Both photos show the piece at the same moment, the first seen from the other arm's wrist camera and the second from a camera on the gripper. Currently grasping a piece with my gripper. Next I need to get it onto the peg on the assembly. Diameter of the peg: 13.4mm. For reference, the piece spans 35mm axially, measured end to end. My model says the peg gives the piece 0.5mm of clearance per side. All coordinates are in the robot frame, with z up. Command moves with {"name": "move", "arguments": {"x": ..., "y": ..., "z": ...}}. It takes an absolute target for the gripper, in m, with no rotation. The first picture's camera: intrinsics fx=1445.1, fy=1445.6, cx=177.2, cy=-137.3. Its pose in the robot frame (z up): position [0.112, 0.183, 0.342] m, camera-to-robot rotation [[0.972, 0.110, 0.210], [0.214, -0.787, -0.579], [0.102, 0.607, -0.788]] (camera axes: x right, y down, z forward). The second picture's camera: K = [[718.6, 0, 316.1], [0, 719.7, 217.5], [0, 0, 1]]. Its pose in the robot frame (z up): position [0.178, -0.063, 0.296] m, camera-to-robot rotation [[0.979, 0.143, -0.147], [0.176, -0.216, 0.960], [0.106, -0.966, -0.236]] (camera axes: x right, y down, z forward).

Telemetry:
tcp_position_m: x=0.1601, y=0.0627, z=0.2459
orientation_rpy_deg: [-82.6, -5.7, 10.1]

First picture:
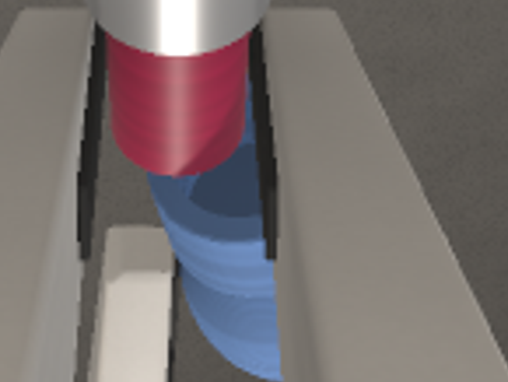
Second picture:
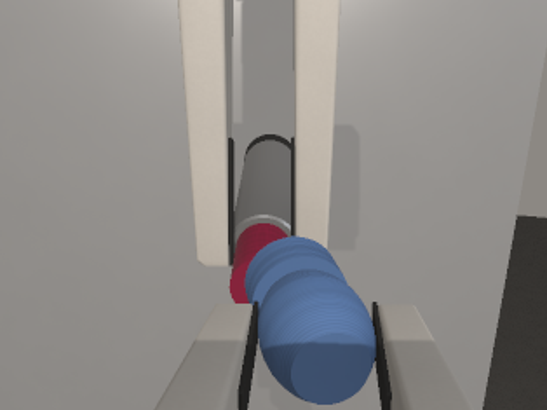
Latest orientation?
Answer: [-82.6, -5.7, 10.1]

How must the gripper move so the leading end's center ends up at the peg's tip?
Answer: {"name": "move", "arguments": {"x": 0.1535, "y": 0.0636, "z": 0.2428}}
